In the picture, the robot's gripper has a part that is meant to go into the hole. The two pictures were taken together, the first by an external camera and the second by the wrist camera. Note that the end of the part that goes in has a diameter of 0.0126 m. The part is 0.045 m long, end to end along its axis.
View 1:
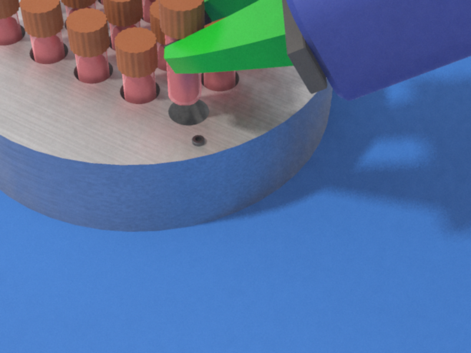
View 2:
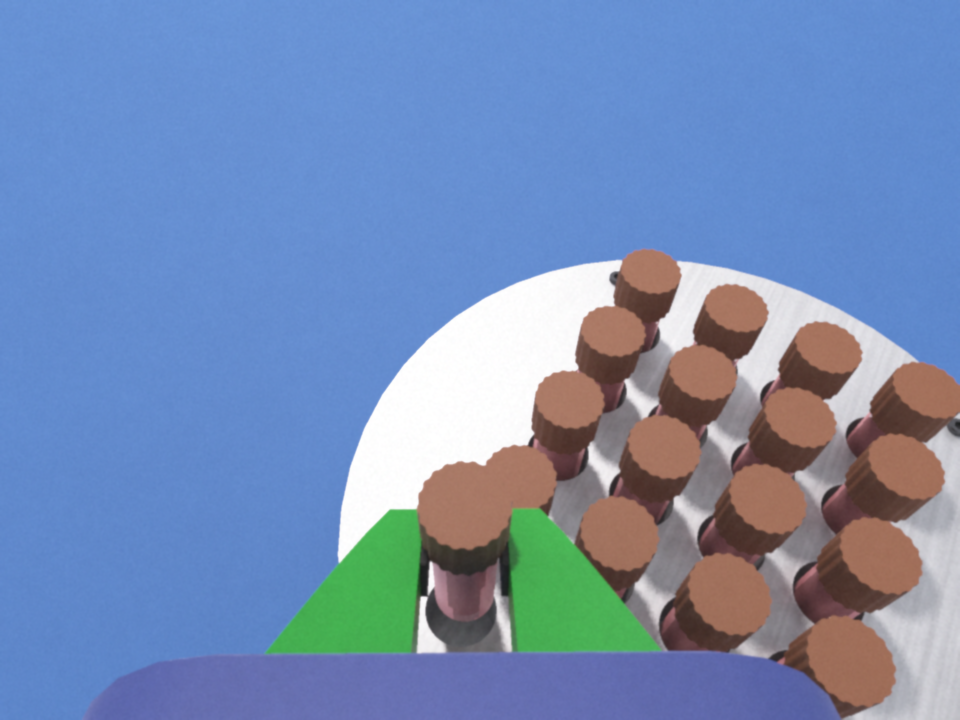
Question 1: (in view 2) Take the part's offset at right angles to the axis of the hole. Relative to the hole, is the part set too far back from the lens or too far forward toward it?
Too far back from the lens, 1.3 mm.
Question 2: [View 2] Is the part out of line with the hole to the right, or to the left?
right
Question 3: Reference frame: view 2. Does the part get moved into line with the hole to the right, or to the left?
left
